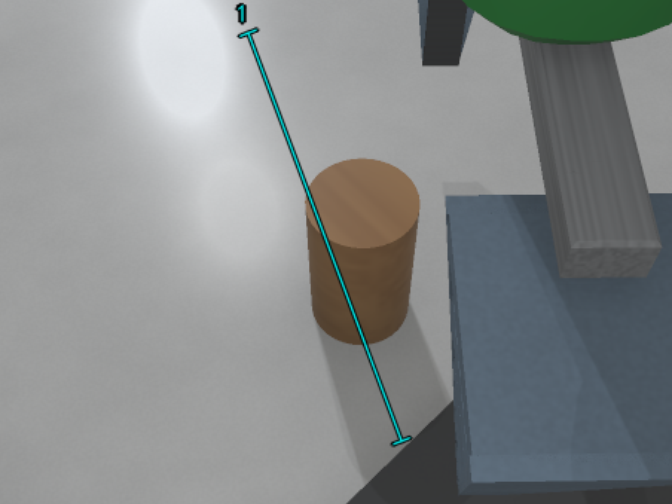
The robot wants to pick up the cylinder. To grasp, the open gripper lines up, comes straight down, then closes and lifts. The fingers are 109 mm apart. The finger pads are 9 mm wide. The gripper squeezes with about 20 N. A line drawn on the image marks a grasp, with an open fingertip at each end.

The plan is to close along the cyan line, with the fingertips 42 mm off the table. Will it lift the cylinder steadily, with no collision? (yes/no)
no
